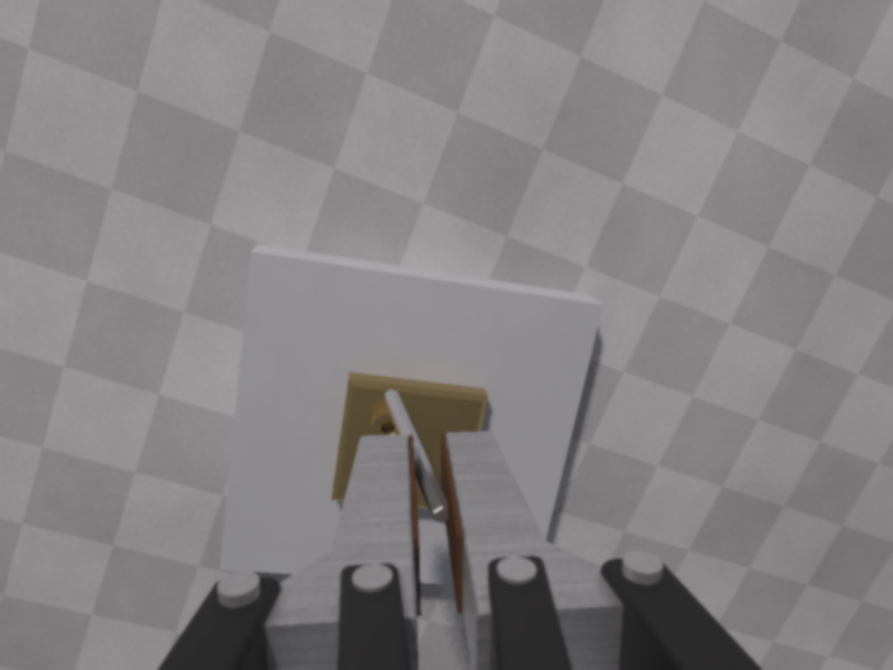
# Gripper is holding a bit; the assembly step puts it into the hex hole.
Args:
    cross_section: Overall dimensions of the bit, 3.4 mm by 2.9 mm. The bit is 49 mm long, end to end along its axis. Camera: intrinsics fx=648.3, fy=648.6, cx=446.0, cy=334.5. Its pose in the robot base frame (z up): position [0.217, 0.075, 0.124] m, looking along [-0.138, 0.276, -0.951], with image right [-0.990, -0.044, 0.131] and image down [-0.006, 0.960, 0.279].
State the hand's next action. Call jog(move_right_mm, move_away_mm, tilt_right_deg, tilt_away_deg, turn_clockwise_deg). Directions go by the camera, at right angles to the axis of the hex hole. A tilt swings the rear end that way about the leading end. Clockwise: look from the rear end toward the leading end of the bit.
jog(-1.6, 8.5, -7, -3, 10)

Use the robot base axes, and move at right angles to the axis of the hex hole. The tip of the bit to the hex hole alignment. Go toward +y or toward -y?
+y

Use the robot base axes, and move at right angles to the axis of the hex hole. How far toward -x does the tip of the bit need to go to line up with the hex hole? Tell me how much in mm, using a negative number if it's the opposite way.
-1

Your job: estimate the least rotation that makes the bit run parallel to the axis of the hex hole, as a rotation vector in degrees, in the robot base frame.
[2, 7, 0]

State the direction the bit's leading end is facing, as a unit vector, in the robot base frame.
[0.12, -0.04, -0.99]
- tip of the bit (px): [391, 395]
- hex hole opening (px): [388, 428]
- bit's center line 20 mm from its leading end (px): [407, 434]
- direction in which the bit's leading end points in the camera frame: [-0.25, -0.31, 0.92]

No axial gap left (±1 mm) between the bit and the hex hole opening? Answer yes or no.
yes
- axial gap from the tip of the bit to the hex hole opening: 0 mm
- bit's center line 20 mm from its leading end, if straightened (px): [395, 431]
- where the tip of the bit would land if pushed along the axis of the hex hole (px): [391, 394]
